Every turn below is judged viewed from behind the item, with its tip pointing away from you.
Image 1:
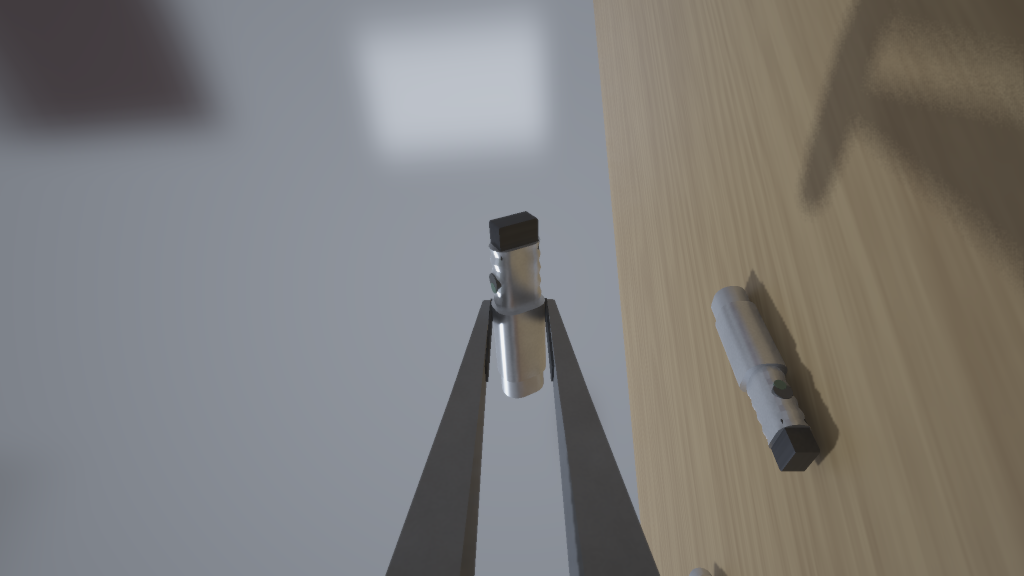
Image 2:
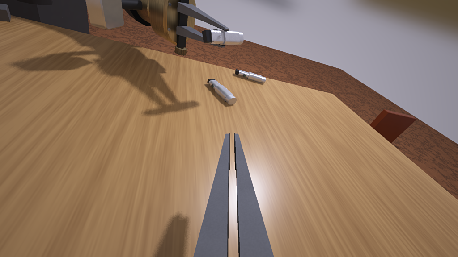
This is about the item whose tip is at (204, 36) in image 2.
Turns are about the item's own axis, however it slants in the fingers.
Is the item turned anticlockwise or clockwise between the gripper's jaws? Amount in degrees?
clockwise, 27.7°
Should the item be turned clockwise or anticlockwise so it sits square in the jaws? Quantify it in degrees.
anticlockwise, 27.7°
